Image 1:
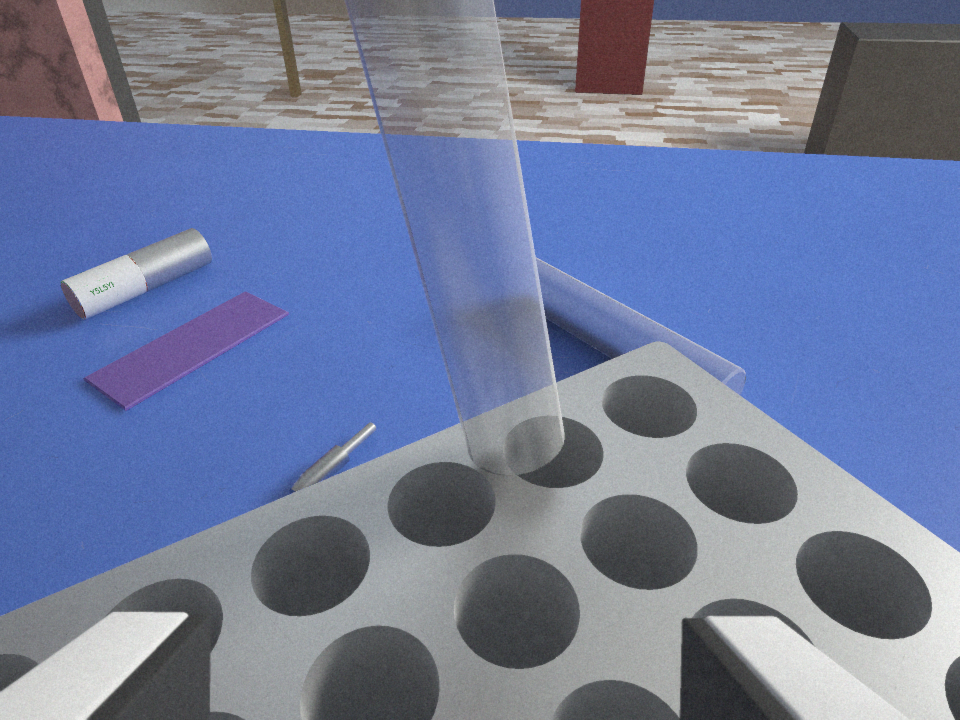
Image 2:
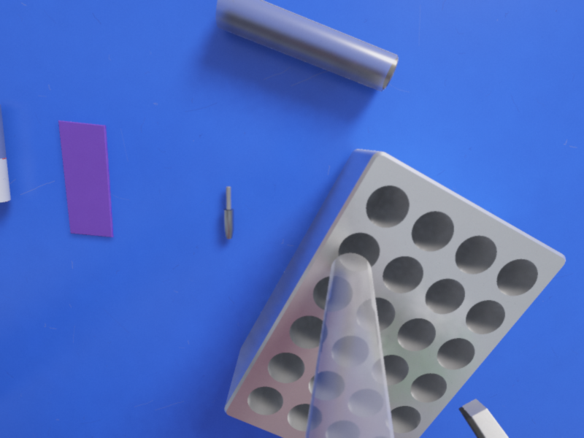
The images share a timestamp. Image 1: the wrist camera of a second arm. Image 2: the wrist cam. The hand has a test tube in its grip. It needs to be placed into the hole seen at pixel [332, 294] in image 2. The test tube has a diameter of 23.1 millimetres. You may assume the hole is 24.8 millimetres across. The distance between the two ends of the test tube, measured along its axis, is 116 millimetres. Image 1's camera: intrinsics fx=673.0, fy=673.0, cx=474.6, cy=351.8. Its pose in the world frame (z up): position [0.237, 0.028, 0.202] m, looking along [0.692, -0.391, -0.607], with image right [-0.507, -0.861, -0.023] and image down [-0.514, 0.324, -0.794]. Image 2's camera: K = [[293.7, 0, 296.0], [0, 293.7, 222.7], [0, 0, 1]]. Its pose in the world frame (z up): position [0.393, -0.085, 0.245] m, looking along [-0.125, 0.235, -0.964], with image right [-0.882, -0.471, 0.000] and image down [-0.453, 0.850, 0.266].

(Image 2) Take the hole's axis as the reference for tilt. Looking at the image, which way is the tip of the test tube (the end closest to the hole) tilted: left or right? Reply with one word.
right

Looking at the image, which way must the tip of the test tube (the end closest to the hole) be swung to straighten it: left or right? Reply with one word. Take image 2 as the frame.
left

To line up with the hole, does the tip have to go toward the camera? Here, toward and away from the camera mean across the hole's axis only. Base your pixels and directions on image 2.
no
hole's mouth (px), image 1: [441, 501]
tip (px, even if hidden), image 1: [516, 443]
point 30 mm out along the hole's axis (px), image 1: [433, 403]
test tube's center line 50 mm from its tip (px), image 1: [475, 254]
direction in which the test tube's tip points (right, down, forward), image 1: [0.20, 0.81, 0.55]
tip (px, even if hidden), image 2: [350, 270]
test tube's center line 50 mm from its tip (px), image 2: [350, 324]
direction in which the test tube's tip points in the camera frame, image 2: [0.18, -0.30, 0.94]
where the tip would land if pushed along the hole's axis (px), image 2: [348, 265]
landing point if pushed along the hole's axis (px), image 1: [515, 463]

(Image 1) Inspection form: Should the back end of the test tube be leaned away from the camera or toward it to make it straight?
The back end should be leaned 4° toward the camera.

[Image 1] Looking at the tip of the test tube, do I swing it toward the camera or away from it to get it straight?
Away

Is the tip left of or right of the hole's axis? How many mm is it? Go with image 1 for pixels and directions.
right, 18 mm

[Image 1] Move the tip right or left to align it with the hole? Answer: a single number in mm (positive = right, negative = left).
-18
